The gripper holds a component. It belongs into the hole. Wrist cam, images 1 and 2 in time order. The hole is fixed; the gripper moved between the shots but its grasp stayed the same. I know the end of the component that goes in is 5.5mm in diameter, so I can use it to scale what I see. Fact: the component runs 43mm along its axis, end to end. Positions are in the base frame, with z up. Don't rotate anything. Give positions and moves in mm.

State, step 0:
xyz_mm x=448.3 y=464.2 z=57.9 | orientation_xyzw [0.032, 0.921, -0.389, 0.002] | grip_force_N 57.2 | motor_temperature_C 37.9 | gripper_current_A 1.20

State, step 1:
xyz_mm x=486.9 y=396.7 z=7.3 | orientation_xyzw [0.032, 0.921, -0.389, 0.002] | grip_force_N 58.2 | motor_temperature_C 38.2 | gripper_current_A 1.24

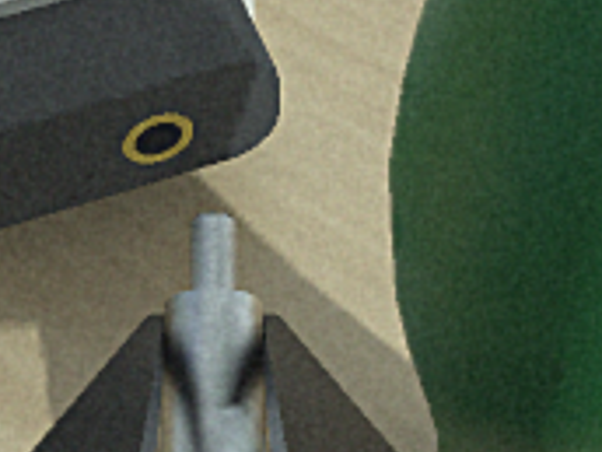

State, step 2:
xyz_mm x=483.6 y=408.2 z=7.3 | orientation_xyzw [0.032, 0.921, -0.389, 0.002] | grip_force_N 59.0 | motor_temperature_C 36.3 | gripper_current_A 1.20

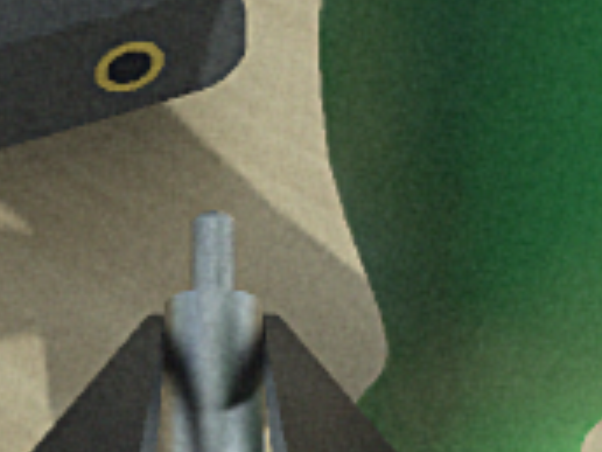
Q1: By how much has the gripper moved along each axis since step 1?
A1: x=-3.3 y=11.5 z=0.0
